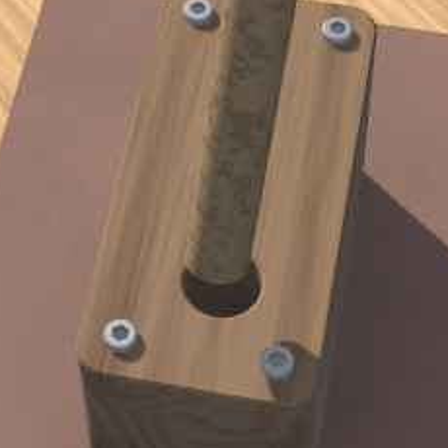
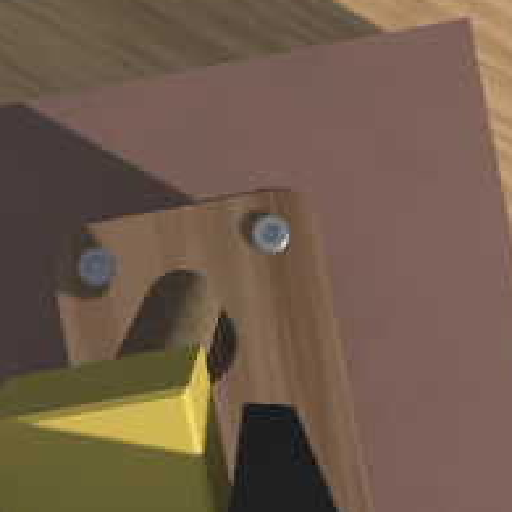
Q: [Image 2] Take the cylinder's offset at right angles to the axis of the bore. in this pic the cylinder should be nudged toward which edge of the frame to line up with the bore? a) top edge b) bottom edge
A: b
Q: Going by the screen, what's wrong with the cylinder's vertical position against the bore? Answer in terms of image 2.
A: It's high
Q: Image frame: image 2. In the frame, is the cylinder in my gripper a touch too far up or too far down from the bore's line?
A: up
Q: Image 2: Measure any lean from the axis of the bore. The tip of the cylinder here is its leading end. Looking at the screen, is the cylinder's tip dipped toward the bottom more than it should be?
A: No
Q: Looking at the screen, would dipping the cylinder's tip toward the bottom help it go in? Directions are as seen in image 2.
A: Yes
